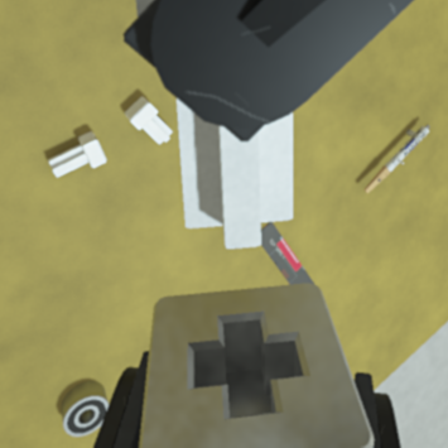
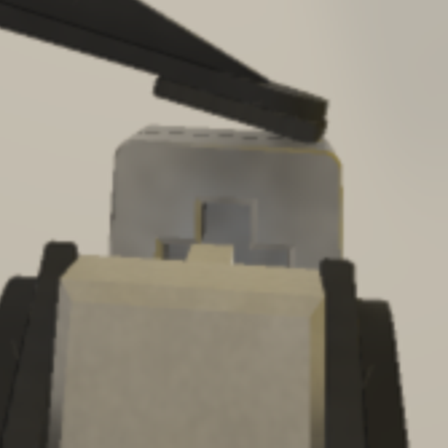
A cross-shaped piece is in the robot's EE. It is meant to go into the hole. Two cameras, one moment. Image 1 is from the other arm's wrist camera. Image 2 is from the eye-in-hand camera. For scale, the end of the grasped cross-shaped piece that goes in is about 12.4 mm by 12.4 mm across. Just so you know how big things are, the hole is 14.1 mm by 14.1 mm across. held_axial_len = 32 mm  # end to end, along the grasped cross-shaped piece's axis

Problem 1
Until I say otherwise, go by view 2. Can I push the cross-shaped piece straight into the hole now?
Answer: Yes. It's lined up and straight, so slide it straight in.

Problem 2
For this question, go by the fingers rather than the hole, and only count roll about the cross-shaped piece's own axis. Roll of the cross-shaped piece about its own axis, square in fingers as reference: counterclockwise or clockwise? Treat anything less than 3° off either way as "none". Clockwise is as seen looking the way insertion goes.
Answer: none
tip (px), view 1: (238, 217)
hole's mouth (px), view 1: (246, 358)
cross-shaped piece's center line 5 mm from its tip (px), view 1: (236, 179)
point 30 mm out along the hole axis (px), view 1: (239, 151)
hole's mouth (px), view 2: (224, 277)
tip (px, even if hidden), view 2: (210, 322)
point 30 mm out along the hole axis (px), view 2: (210, 354)
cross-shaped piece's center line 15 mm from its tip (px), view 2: (200, 371)
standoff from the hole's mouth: 22 mm
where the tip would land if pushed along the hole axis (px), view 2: (220, 272)
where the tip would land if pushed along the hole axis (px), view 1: (243, 361)

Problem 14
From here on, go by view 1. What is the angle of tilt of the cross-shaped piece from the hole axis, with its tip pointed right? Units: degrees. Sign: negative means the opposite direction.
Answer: 0
